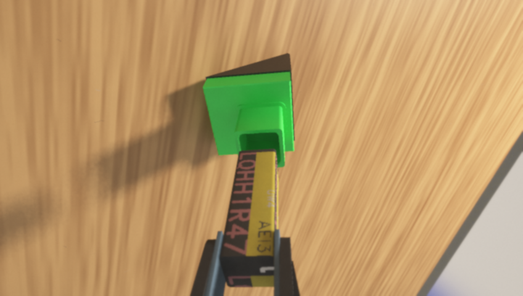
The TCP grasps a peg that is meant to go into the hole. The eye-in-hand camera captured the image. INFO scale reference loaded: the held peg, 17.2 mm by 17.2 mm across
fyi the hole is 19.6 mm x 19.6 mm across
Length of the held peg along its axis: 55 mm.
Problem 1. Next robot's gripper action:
It's lined up and straight, so push it straight in.
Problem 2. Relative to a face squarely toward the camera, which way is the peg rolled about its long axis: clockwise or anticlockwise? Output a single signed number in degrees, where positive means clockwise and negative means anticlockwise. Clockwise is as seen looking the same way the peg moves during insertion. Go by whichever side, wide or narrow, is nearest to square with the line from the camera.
-10
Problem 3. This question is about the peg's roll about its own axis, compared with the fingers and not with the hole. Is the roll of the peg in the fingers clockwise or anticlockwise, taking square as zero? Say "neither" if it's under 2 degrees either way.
neither
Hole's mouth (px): (260, 150)
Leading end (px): (258, 164)
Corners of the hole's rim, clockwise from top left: (238, 134), (278, 132), (281, 164), (243, 166)
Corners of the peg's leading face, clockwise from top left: (238, 150), (275, 148), (278, 177), (243, 179)
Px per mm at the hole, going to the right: 2.0
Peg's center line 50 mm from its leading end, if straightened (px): (250, 257)
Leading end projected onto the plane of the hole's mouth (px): (260, 150)
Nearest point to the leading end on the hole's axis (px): (258, 164)
